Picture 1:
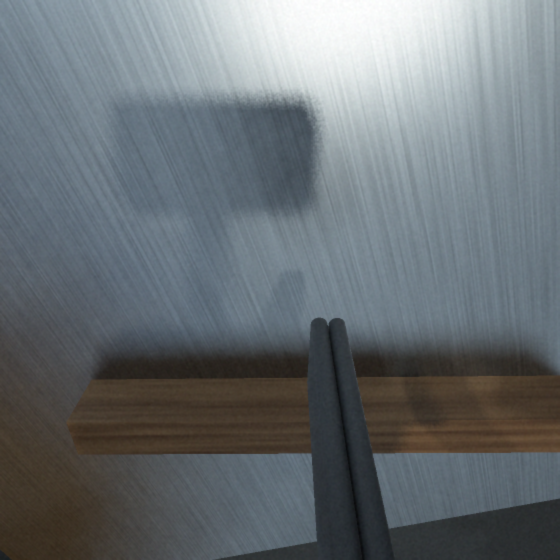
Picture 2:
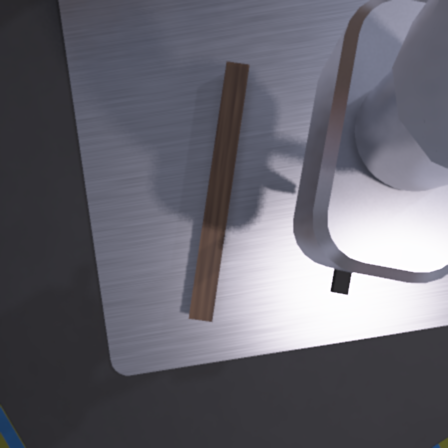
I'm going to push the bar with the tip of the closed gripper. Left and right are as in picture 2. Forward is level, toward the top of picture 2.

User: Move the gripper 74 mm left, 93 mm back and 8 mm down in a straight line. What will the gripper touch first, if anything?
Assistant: Nothing
